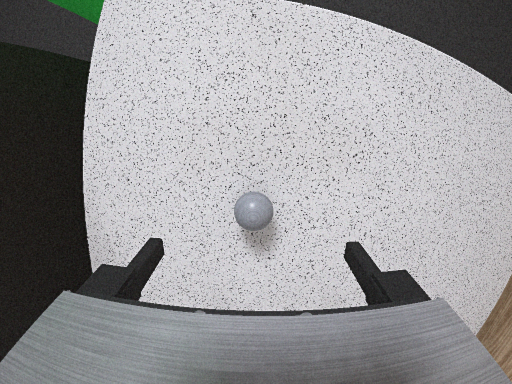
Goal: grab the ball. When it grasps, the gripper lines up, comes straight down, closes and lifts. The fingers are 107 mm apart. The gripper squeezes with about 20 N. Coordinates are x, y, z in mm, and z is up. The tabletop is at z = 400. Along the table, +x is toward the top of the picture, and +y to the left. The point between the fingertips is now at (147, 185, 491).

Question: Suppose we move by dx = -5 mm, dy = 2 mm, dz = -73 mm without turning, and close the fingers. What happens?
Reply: It's held firmly, and lifts cleanly.

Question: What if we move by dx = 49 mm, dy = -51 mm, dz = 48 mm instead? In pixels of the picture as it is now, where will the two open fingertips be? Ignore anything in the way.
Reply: (245, 188) and (486, 193)

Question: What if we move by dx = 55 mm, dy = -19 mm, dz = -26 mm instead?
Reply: (198, 146) and (368, 151)

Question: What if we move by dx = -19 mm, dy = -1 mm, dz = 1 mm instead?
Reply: (169, 274) and (342, 277)

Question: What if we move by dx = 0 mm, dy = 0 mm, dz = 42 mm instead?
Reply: (136, 288) and (370, 293)
